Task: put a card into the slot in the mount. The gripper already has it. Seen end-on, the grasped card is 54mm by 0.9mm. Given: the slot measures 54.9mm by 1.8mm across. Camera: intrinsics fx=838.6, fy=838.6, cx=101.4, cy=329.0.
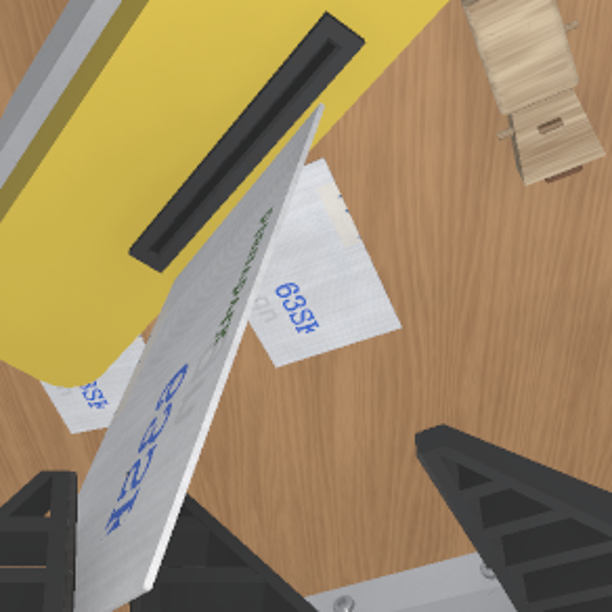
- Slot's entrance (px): (234, 160)
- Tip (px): (240, 203)
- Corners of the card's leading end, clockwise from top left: (315, 107), (320, 110), (181, 277), (178, 275)
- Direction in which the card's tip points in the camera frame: [0.36, -0.72, 0.59]
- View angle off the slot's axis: 29.3 degrees
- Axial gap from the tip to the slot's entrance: 10 mm
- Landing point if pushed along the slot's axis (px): (239, 176)
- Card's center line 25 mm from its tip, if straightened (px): (240, 286)
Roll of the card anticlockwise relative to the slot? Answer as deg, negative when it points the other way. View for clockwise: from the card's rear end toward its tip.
6.7
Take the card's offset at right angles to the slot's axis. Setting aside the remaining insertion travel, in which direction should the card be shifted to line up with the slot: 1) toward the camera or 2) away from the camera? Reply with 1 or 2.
1
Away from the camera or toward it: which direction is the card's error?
Away from the camera.
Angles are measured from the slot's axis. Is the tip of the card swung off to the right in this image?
Yes.
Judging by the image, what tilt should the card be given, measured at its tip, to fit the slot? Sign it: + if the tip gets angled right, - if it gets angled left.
-15.3°
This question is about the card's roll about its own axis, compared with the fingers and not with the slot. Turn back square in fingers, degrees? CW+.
-22.8°
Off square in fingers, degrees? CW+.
+22.8°
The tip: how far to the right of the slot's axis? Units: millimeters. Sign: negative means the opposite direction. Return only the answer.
1
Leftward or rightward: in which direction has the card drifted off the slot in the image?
Rightward
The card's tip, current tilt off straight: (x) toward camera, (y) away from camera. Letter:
x
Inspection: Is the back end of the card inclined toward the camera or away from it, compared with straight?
The back end is inclined 7.8° away from the camera.
